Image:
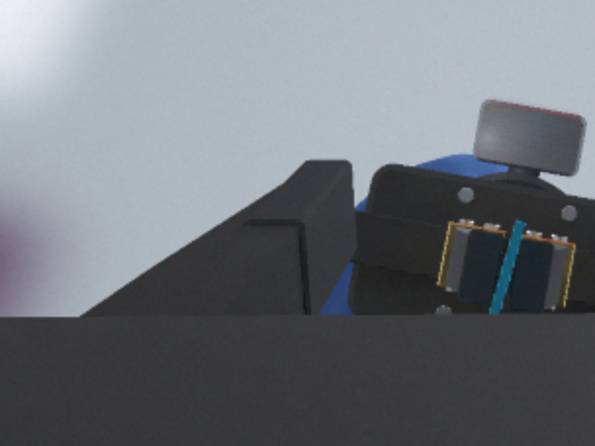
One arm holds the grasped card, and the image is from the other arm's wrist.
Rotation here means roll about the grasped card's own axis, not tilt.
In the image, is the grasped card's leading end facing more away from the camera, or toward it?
Toward
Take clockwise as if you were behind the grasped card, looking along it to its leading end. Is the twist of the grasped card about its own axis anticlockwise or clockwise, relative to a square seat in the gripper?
Anticlockwise
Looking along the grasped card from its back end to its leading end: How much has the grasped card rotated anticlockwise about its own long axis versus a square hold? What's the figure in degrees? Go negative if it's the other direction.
+5.9
